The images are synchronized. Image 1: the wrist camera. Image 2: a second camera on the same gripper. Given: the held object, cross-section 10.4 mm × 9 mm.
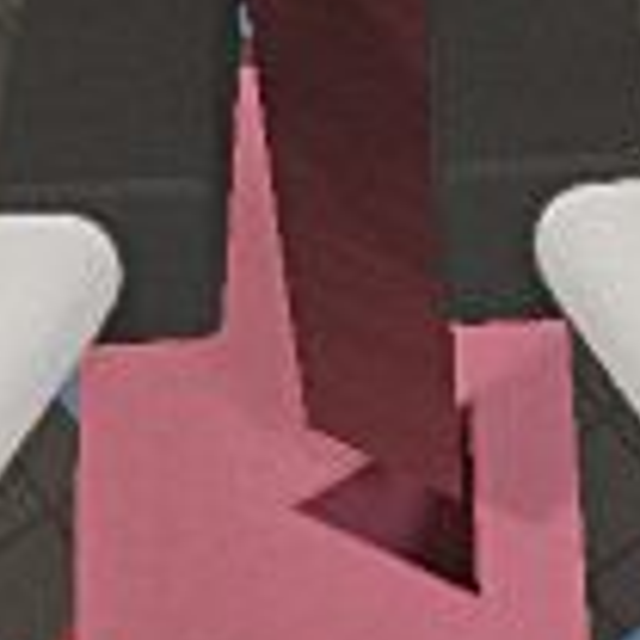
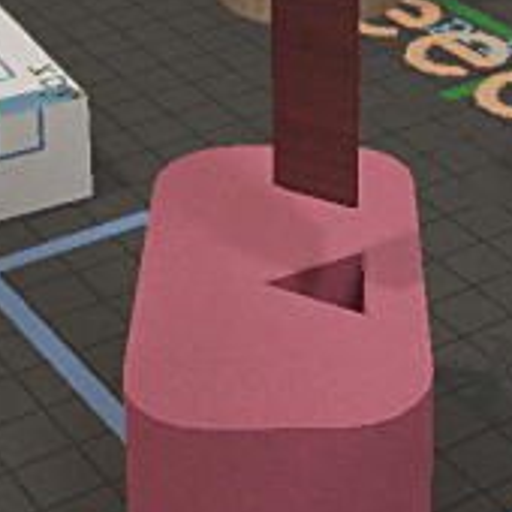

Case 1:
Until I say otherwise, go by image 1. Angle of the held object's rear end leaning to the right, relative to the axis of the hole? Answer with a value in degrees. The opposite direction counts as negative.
0
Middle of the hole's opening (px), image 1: (414, 497)
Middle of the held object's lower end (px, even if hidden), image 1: (407, 425)
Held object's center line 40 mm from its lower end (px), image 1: (378, 103)
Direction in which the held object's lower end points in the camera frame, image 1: [0.01, 0.59, 0.81]
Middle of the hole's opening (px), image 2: (330, 279)
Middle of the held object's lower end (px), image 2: (329, 189)
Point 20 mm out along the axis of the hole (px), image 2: (329, 112)
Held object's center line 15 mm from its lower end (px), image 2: (329, 60)
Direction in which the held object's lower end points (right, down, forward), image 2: [0.00, 0.96, 0.29]
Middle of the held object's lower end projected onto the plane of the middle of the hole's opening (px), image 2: (330, 279)
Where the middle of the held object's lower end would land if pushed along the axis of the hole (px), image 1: (414, 497)
